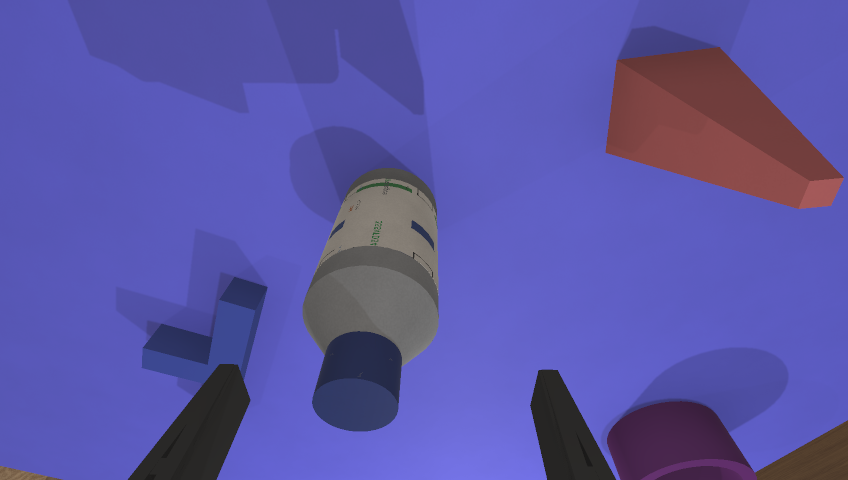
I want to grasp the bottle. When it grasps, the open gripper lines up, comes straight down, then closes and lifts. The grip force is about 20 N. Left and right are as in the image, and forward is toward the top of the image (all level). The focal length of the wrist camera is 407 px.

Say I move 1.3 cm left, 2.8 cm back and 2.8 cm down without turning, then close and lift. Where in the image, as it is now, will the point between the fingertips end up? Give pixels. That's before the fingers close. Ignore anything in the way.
(362, 368)

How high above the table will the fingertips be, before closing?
11.6 cm

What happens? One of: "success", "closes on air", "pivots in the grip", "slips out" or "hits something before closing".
success

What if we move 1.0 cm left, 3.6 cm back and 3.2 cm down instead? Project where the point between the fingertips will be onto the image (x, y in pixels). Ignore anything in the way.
(374, 375)

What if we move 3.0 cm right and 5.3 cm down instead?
(481, 266)
